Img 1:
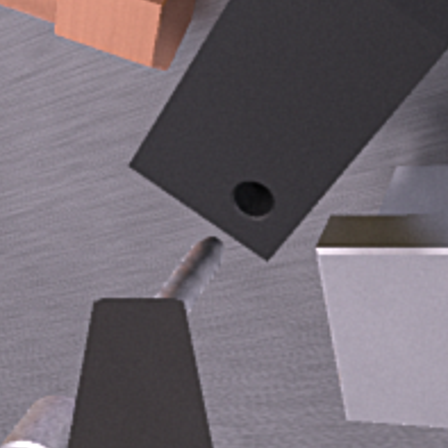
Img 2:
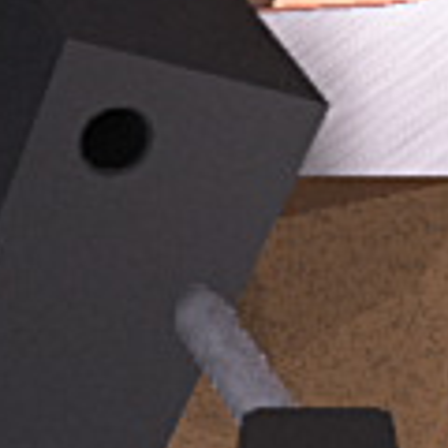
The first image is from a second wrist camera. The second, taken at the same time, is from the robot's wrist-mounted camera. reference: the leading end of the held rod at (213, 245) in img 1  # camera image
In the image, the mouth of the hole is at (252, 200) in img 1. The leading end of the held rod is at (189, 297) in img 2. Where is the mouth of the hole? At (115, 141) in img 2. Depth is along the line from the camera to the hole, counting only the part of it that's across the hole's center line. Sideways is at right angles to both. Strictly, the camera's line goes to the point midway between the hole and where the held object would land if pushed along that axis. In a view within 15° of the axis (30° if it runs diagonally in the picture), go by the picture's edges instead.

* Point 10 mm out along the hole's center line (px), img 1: (235, 231)
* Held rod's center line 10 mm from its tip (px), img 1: (189, 279)
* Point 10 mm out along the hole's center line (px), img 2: (146, 193)
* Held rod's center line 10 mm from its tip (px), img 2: (230, 360)
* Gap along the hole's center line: 21 mm
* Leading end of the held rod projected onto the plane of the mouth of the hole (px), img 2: (121, 181)
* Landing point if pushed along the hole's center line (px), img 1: (254, 176)
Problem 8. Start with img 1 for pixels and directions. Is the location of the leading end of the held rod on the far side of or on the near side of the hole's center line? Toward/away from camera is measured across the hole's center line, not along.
Near side
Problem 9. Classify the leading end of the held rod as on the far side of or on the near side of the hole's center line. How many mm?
5 mm to the near side
